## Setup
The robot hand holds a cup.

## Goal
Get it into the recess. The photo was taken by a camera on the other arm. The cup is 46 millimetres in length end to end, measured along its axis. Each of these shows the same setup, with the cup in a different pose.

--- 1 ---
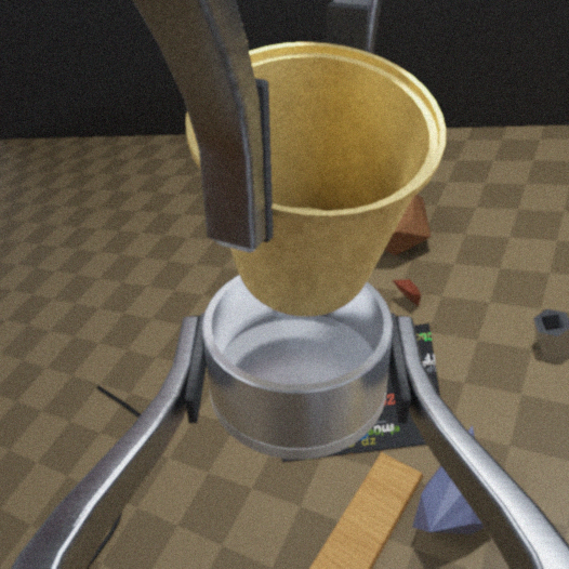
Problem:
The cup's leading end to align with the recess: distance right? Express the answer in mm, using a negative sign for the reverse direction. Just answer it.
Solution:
-2
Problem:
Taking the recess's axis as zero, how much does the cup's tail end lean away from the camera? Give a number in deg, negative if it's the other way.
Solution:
-17
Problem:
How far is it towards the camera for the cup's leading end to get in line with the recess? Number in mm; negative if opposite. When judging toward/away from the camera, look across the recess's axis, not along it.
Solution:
3
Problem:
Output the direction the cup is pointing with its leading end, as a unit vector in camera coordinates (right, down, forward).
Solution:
[-0.05, 0.68, 0.74]

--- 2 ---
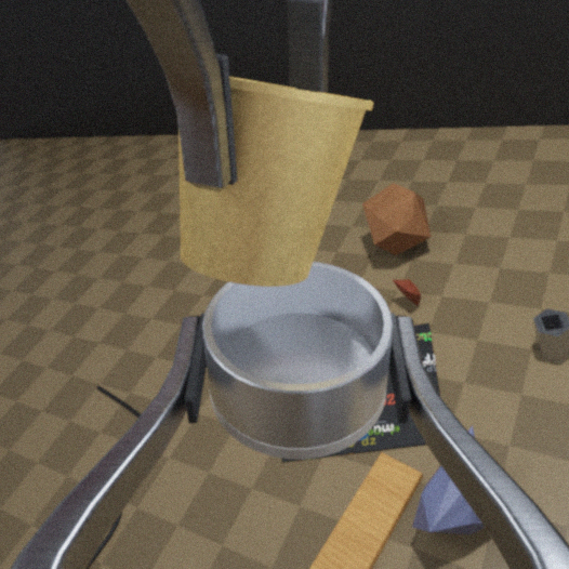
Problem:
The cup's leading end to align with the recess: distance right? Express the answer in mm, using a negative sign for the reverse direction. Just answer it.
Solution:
13
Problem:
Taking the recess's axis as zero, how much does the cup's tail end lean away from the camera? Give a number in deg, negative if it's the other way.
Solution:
20
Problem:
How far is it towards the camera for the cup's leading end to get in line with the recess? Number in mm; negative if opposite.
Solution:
8
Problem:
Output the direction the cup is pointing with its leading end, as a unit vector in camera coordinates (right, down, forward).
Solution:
[-0.17, 0.97, 0.16]
